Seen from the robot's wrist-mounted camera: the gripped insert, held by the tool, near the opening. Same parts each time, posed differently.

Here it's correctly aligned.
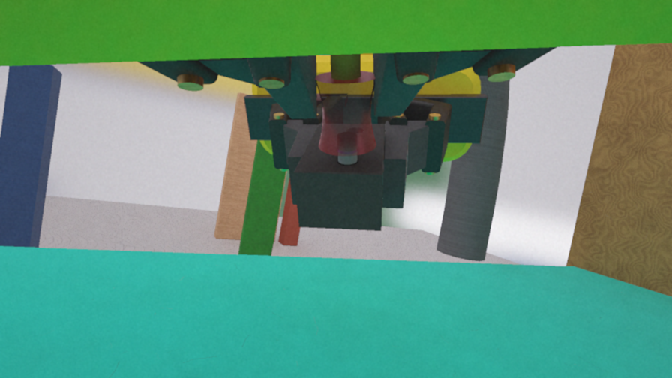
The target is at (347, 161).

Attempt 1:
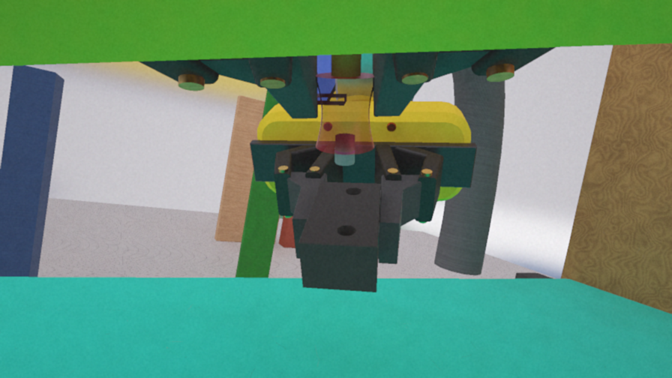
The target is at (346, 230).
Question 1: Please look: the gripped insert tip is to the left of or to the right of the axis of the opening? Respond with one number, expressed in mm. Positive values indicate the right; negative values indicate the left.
0
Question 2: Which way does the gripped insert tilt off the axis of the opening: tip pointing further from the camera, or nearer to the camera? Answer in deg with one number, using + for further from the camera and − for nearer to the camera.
-5
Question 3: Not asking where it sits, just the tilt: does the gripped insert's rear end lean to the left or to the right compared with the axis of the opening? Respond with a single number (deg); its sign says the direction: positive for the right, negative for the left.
+2

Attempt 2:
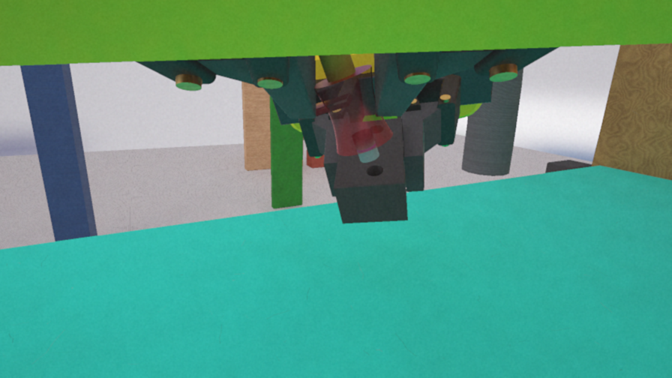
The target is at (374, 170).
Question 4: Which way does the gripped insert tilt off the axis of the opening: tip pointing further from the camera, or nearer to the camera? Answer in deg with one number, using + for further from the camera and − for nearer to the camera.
-17
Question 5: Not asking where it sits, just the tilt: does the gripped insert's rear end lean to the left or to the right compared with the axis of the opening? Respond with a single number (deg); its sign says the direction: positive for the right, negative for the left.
-9

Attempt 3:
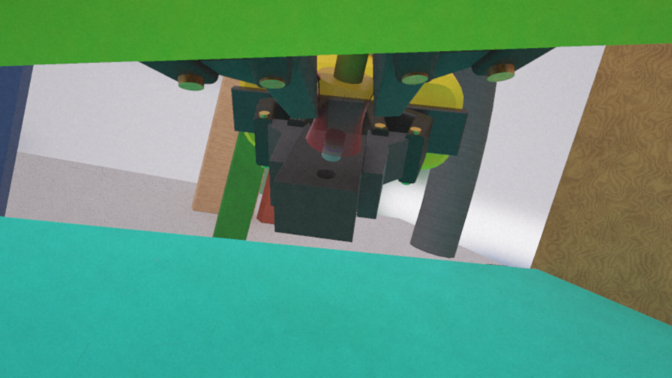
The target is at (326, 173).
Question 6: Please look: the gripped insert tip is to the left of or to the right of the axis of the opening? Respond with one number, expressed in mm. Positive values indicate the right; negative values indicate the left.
+1
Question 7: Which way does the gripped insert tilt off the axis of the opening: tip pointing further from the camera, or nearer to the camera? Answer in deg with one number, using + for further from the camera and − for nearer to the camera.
+4
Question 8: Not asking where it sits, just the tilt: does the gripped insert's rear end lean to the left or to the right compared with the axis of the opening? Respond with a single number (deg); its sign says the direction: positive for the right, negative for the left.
+7

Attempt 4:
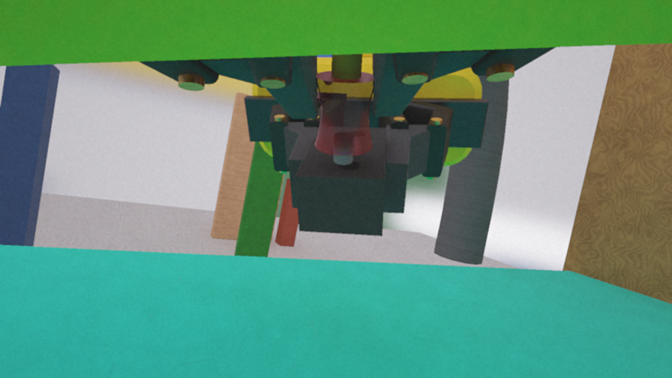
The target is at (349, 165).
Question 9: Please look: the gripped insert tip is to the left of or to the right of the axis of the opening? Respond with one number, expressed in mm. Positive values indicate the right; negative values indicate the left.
-2
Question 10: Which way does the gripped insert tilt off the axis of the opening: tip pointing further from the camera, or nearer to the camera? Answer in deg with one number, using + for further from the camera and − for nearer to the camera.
-1
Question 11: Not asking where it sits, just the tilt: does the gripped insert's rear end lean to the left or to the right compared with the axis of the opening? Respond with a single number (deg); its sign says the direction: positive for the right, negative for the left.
+3
